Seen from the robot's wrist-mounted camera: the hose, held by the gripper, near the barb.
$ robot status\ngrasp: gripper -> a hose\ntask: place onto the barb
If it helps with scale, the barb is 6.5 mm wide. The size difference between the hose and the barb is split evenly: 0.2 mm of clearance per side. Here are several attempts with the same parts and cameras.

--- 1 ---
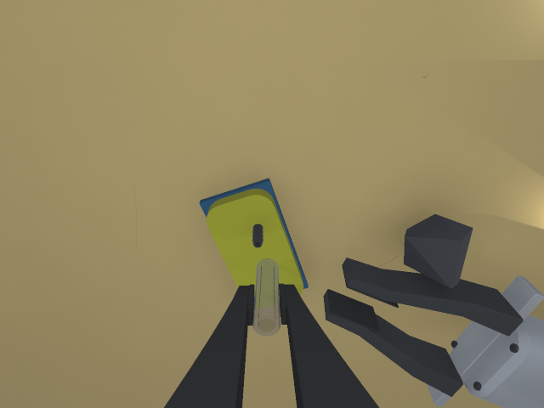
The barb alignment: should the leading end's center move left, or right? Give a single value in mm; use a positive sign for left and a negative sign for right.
5.3
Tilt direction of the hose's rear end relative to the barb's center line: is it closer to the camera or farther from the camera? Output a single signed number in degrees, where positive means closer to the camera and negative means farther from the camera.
3
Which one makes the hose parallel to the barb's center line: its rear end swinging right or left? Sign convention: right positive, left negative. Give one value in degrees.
2
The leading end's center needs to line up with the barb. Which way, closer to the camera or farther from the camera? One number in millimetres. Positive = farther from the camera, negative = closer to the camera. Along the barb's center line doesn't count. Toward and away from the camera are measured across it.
-0.6
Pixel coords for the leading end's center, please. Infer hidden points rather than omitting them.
(267, 267)
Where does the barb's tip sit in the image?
(257, 244)
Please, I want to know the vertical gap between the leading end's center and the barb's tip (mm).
20.8

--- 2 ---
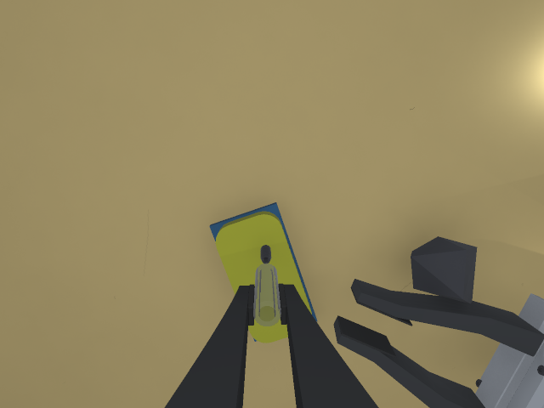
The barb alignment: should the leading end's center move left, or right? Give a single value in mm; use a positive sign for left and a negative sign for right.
0.0
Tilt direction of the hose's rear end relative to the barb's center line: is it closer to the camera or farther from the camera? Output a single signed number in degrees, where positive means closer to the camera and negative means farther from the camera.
0
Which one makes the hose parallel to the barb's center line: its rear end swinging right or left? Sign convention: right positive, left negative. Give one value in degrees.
0
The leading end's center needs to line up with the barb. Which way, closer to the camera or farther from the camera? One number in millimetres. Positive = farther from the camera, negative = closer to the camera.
0.0
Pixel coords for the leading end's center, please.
(266, 273)
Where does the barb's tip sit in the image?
(265, 259)
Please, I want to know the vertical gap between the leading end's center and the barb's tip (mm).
19.7

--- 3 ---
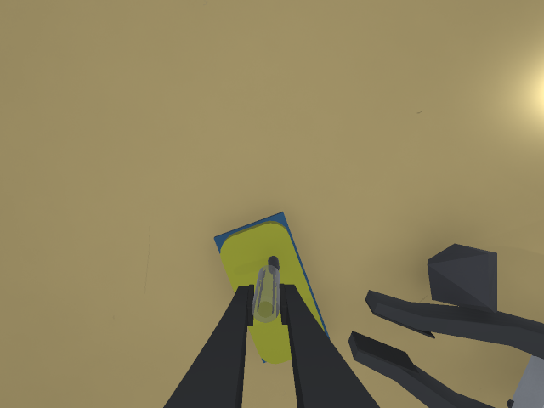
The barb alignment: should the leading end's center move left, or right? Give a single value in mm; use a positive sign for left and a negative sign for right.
-2.9
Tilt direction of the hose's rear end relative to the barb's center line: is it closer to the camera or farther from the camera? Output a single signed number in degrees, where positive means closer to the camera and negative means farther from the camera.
-1
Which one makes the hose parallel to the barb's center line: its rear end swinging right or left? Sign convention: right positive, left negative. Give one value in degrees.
3
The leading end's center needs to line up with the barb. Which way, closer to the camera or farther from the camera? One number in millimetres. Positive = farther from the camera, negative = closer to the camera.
-0.1
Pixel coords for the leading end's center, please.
(269, 275)
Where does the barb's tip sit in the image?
(274, 270)
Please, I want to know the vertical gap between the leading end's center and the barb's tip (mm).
7.5

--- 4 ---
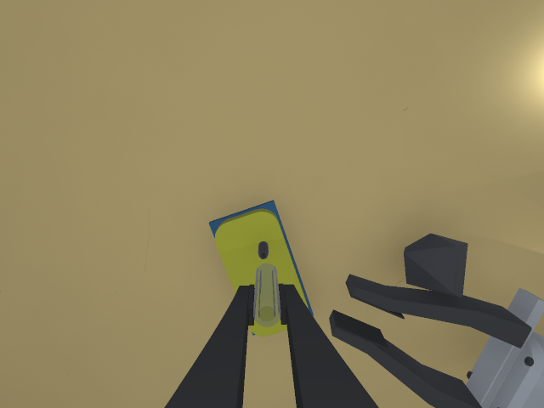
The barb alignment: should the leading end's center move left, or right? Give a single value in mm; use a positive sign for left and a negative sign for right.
1.7
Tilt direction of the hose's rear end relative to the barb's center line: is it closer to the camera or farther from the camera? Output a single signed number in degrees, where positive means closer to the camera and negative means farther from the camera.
0
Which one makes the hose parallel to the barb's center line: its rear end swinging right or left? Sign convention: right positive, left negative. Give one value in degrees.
0
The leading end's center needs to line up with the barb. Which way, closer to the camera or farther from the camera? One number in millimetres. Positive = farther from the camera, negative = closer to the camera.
0.0
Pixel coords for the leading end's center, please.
(266, 273)
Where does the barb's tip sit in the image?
(263, 255)
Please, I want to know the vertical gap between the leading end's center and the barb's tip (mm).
26.7

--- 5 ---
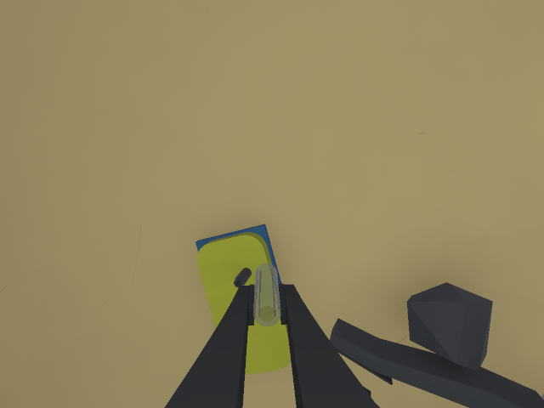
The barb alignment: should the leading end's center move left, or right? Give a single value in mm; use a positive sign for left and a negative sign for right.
16.2
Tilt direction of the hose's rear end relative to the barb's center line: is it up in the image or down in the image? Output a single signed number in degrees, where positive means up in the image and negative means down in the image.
-4
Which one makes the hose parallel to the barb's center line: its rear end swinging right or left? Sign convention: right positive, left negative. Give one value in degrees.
-11
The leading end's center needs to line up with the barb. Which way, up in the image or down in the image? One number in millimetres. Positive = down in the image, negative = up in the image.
7.8
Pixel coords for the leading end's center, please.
(266, 273)
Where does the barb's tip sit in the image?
(238, 283)
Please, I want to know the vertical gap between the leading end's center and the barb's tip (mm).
3.6

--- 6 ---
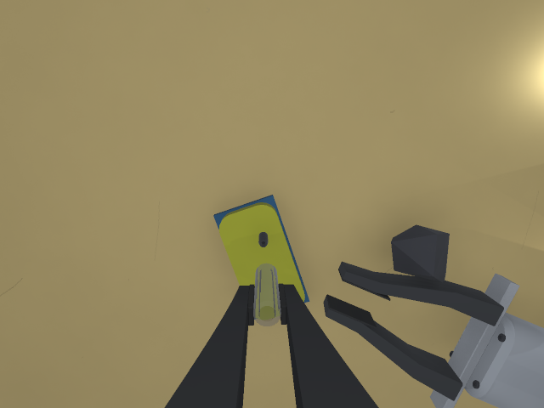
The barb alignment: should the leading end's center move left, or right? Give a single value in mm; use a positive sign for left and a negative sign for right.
1.4
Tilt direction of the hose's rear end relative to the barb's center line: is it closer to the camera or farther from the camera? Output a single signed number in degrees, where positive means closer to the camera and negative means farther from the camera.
0
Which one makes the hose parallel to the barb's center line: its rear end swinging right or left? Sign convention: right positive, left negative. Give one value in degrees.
0
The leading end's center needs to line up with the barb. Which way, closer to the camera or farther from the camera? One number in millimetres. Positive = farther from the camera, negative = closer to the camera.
-0.6
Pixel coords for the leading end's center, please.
(266, 273)
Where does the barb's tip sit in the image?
(263, 243)
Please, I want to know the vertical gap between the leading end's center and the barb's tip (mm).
48.3

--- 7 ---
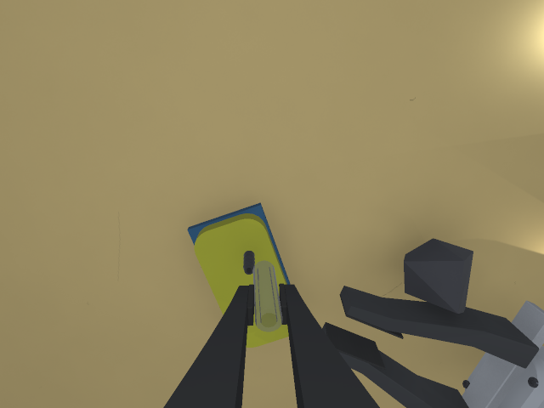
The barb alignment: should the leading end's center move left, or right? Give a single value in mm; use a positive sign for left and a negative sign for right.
7.7
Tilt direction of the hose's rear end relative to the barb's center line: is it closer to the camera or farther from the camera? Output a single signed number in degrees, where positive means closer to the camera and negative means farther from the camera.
0
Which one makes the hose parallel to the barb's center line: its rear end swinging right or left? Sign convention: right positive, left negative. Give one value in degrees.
-1
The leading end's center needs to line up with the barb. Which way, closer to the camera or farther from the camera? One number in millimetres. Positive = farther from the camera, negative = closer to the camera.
2.4
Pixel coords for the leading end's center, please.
(263, 270)
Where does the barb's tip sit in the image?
(249, 270)
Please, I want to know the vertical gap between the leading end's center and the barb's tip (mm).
4.5

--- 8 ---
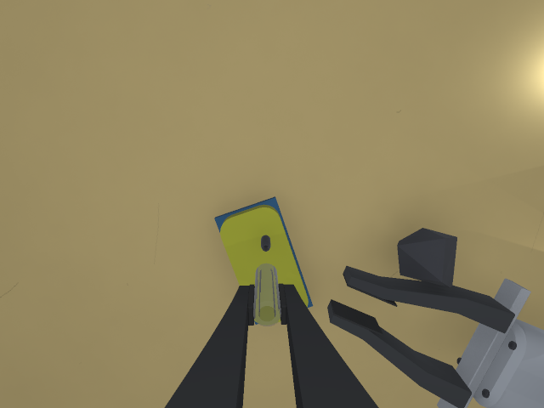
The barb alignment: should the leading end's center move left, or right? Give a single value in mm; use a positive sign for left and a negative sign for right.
-0.1
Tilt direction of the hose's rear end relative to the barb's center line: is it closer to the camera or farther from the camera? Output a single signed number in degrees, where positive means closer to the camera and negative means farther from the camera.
0
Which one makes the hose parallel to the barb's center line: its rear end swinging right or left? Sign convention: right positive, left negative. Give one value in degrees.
0
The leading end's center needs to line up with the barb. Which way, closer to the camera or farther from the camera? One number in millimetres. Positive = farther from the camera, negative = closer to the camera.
0.0
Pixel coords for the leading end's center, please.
(266, 273)
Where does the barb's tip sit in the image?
(265, 247)
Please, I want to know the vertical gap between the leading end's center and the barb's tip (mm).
41.4
